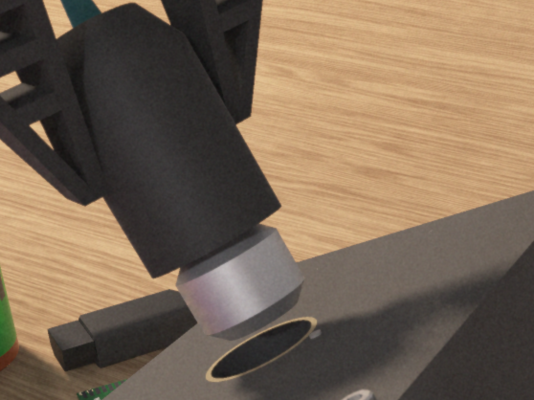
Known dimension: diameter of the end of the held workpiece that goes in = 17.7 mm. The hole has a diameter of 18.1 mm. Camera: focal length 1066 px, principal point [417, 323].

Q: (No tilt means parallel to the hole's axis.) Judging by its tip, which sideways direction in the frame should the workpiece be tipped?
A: Left
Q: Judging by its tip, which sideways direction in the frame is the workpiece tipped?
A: Right
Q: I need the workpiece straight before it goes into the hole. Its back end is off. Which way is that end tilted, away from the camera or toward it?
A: Away from the camera.
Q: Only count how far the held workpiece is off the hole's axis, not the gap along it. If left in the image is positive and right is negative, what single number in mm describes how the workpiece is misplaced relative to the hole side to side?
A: -2.4 mm
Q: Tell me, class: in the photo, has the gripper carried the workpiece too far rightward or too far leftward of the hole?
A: It has carried it too far rightward.
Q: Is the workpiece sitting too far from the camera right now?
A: No
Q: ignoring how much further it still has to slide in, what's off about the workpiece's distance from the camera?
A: it's too close
